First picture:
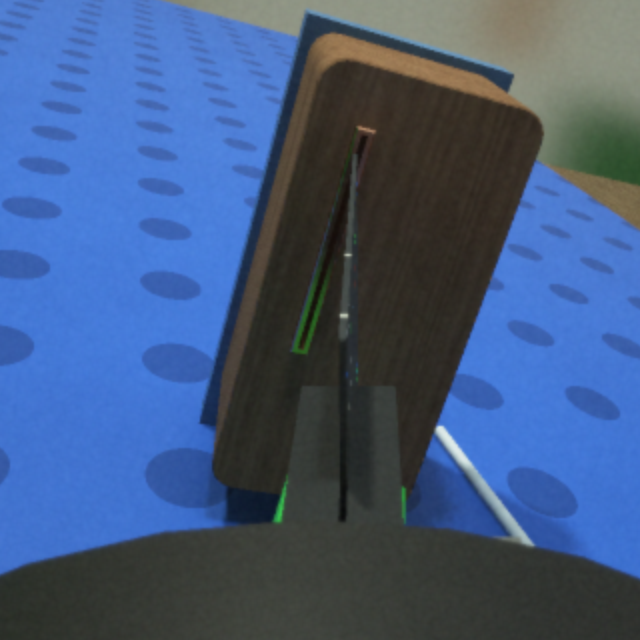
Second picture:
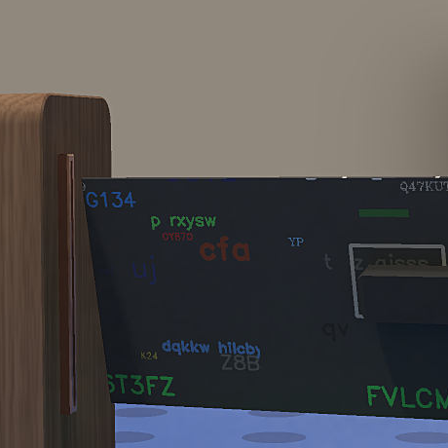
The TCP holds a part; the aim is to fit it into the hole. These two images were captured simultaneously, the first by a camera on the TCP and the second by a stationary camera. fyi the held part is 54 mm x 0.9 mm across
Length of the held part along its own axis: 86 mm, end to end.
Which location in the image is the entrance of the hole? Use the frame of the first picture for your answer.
x=331, y=247
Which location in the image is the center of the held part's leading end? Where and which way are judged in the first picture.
x=355, y=269
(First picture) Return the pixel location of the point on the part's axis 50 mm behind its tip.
x=351, y=383
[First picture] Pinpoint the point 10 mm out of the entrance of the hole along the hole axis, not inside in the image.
x=334, y=264
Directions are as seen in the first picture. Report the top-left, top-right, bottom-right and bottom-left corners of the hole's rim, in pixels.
x=360, y=138, x=366, y=140, x=304, y=346, x=298, y=345
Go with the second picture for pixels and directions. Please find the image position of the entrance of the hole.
x=73, y=283
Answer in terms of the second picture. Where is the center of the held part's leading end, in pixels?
x=96, y=292
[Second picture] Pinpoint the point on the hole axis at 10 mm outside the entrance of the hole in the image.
x=116, y=283
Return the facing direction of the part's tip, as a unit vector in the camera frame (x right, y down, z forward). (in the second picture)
[-0.93, 0.03, 0.37]
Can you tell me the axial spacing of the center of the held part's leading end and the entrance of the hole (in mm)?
3.6 mm
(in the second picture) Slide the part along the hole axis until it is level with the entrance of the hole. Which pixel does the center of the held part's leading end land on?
x=81, y=291
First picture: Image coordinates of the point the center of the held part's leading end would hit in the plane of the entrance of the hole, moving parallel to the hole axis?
x=354, y=262
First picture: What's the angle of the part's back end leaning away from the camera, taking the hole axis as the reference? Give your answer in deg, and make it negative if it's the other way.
-3
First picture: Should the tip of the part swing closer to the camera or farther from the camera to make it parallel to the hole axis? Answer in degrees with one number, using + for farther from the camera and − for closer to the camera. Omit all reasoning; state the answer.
-3
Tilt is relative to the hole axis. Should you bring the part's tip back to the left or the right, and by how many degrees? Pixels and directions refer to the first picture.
The left, 6°
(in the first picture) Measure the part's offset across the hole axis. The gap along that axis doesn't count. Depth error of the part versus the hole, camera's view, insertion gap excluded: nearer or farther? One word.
farther
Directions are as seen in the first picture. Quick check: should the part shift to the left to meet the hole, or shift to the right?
It should shift to the left.
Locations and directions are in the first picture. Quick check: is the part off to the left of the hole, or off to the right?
It's off to the right.
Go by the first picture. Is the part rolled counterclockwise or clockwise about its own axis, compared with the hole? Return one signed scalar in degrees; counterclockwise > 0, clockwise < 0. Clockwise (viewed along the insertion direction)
16
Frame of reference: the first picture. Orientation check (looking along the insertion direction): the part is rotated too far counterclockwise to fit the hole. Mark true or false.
True
